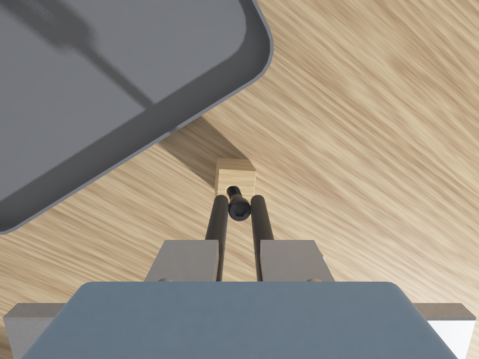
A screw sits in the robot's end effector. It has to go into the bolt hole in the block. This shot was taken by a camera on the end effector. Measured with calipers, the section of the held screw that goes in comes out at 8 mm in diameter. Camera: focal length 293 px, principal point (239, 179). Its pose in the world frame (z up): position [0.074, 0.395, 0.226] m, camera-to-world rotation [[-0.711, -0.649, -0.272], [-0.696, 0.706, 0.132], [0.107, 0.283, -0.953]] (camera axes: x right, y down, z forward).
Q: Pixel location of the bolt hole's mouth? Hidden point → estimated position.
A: (232, 191)
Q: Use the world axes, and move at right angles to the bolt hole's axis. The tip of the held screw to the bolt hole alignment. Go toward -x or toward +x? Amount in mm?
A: 2.6 mm -x
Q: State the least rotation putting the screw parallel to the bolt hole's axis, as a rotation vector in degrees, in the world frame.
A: [-2, -1, 0]
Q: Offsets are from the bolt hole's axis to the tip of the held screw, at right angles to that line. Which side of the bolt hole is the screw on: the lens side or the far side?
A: the lens side
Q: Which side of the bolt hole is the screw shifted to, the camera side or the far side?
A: The camera side, 3.8 mm.
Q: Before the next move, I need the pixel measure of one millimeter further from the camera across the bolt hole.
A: 1.4
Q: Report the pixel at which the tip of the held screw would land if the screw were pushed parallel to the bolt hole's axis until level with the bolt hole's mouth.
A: (232, 186)
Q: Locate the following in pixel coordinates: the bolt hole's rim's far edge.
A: (233, 197)
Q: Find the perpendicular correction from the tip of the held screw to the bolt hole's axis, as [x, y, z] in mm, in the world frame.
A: [-2.6, 3.0, 0.0]
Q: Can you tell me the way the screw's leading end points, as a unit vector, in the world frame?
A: [-0.02, 0.03, -1.00]
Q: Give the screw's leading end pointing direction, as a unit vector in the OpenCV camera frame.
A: [-0.11, -0.25, 0.96]
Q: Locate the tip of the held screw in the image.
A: (233, 191)
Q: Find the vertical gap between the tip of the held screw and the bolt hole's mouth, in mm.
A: 10.4
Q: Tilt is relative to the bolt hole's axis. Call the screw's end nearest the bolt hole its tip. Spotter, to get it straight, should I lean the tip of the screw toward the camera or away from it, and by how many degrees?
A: Toward the camera, 1.9°
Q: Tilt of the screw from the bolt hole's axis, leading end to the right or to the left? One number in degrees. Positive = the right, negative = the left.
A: -0.6
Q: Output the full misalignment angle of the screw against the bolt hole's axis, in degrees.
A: 2.0
